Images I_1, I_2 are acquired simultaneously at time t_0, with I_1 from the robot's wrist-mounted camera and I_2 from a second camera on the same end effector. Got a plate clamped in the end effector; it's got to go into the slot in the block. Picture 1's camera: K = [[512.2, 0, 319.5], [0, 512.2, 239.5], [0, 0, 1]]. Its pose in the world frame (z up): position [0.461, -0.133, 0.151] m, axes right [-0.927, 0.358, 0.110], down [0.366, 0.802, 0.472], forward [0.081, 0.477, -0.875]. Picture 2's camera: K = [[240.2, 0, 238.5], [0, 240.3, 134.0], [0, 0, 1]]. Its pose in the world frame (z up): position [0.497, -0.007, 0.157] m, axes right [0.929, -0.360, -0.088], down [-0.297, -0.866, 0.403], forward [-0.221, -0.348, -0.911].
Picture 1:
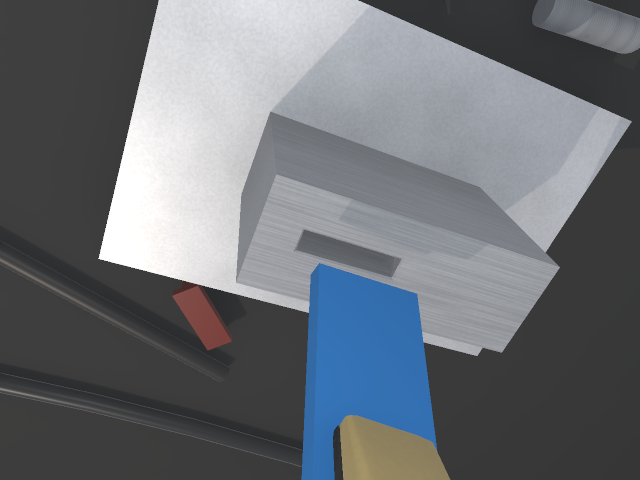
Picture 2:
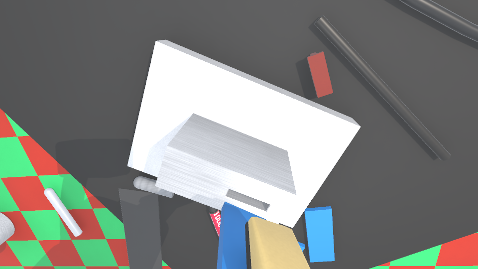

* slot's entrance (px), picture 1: (349, 255)
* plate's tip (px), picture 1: (364, 283)
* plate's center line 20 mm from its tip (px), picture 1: (369, 382)
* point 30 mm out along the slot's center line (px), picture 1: (381, 353)
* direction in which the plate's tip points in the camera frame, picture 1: [0.02, -0.75, 0.67]
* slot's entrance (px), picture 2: (247, 200)
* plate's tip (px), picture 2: (243, 213)
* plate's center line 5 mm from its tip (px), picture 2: (244, 218)
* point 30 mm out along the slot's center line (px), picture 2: (243, 252)
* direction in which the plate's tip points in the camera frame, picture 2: [-0.04, -0.07, 1.00]
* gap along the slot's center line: 9.9 mm
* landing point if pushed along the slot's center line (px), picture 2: (245, 199)
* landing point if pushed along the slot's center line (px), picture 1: (355, 257)
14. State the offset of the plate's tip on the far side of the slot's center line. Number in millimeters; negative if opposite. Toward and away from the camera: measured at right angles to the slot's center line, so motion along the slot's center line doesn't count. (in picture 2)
-0.4
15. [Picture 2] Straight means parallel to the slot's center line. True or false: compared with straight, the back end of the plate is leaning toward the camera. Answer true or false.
true
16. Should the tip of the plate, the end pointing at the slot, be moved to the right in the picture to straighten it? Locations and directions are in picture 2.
Yes
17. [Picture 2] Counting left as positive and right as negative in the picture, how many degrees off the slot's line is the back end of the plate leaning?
-6°
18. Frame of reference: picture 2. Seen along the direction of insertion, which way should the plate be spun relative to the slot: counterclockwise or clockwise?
It should be spun counterclockwise.
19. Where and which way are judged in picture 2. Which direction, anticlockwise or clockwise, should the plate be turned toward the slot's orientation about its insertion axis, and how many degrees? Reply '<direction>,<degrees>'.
anticlockwise,3
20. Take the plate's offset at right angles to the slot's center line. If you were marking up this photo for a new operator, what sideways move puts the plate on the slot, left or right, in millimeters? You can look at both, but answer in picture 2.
Right, 1.3 mm
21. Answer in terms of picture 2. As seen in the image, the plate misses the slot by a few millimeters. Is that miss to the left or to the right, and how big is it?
To the left, 1.3 mm
